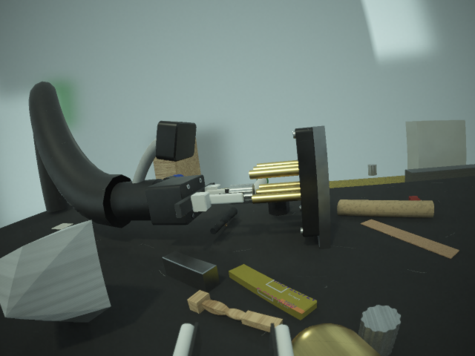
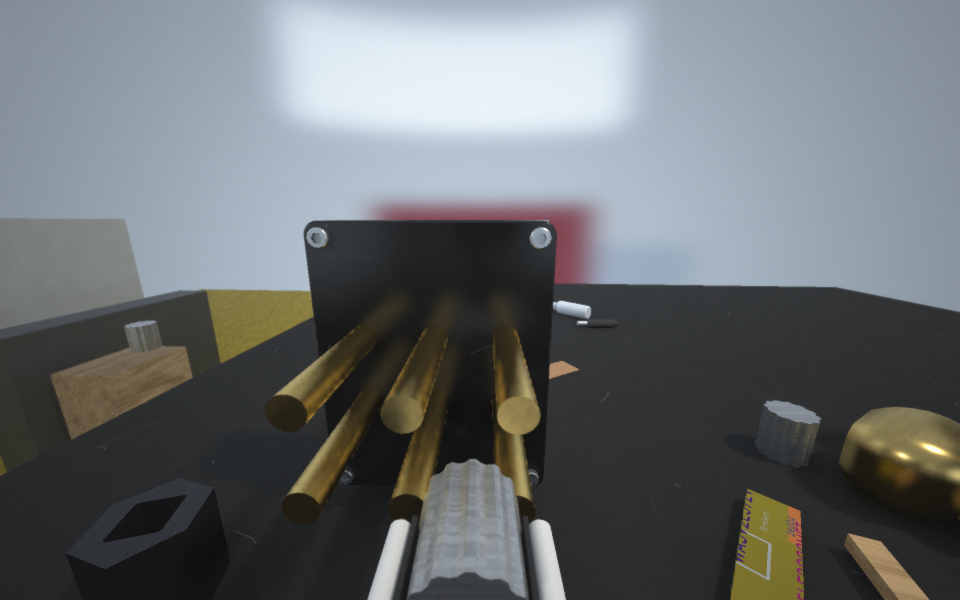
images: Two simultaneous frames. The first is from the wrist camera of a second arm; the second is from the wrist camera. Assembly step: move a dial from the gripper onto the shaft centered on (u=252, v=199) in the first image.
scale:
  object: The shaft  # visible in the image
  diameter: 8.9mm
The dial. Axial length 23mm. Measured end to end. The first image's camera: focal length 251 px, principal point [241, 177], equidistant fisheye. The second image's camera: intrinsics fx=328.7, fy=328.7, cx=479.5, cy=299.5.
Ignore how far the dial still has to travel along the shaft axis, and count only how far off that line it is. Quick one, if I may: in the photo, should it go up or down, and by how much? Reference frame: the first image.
Down, 6.1 mm

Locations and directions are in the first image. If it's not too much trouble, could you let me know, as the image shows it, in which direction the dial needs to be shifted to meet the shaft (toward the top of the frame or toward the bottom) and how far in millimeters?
Toward the bottom of the frame, 6.1 mm

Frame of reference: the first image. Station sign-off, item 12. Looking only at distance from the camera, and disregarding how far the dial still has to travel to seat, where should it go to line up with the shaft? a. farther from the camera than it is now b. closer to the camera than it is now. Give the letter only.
b

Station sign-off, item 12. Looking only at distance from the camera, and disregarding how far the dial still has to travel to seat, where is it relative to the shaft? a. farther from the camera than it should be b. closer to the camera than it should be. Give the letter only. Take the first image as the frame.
a
